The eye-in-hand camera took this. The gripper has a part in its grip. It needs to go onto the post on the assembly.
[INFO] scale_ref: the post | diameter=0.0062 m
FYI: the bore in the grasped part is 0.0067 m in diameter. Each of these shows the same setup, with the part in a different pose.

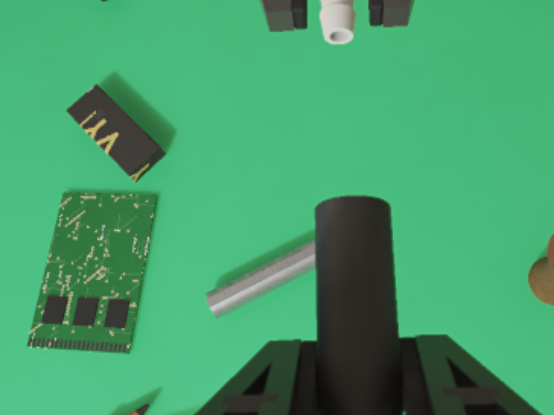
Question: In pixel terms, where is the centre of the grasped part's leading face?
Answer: (352, 206)
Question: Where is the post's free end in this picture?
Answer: (338, 36)

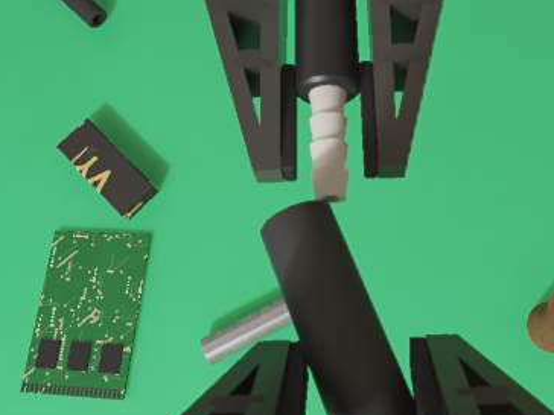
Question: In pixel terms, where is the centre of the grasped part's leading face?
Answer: (295, 219)
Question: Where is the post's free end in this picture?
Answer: (330, 199)

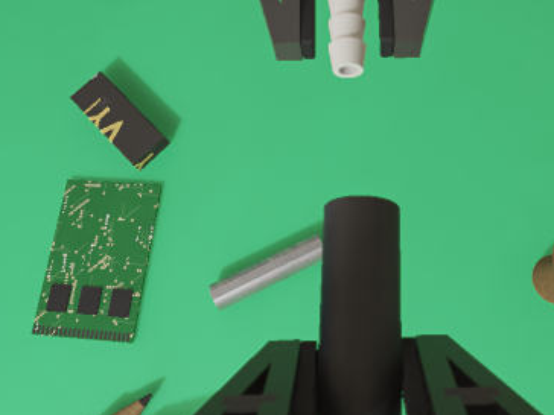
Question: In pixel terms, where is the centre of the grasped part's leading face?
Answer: (361, 206)
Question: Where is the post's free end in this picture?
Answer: (348, 70)

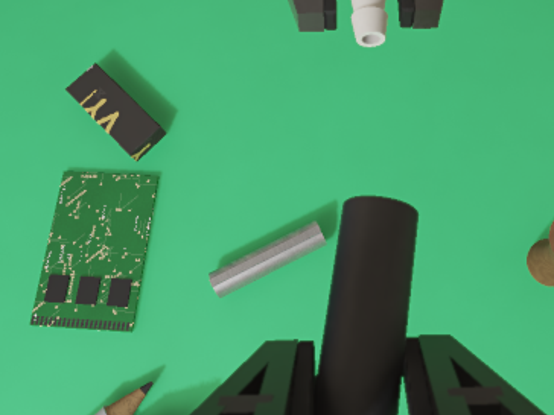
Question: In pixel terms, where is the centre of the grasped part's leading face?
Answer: (380, 207)
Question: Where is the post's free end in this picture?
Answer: (370, 39)

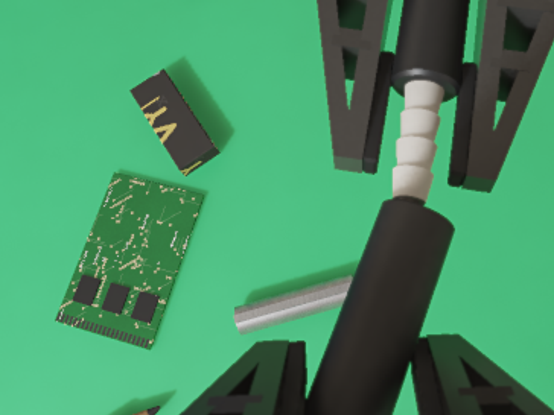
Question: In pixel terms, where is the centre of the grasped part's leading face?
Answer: (418, 215)
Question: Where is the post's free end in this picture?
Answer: (409, 201)
